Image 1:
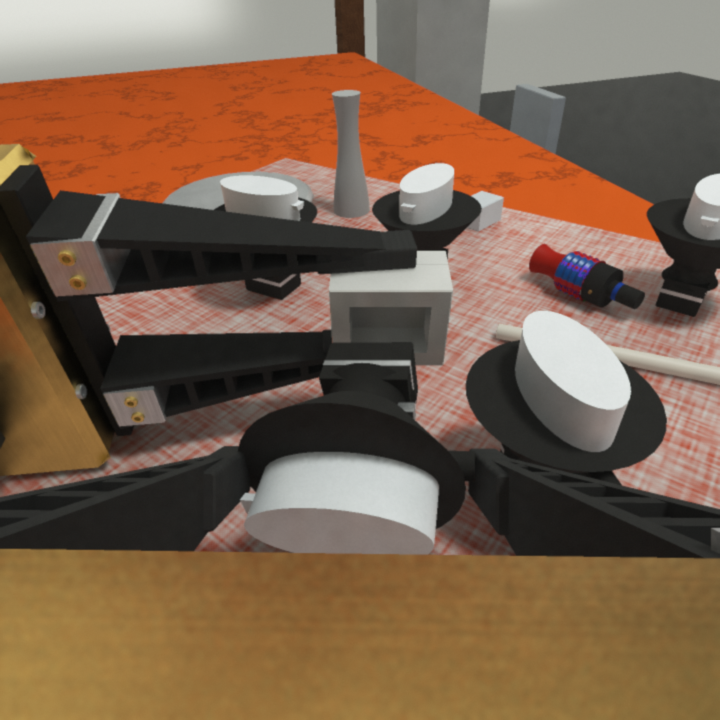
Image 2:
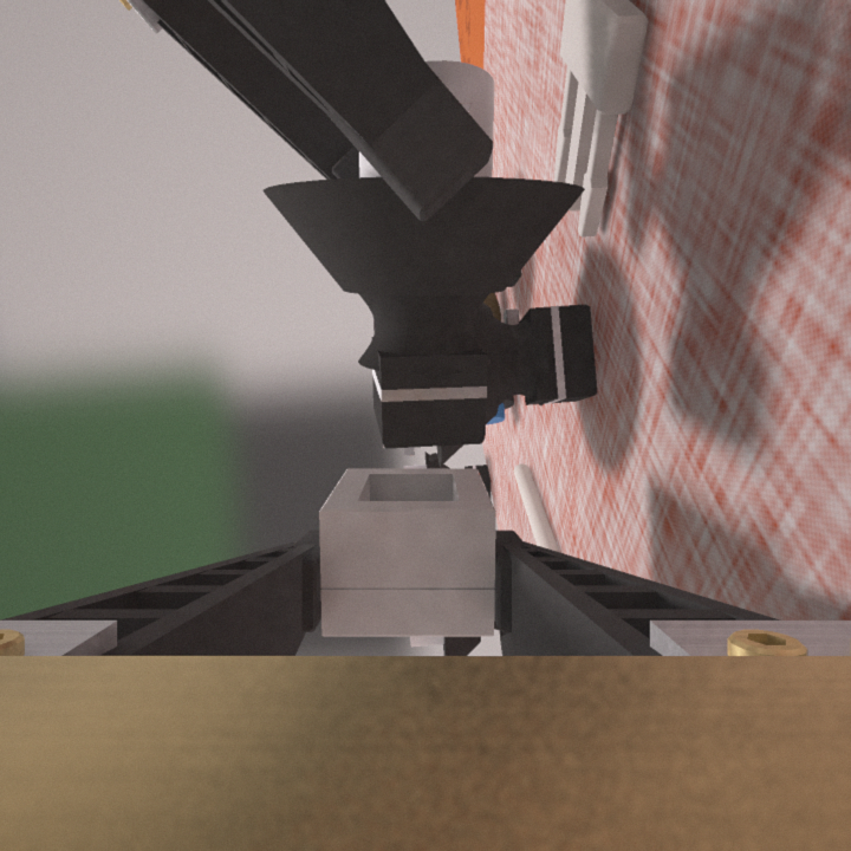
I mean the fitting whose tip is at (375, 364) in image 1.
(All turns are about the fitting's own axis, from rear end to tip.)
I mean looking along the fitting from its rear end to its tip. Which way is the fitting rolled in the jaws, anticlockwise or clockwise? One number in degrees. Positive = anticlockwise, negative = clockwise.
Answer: +8
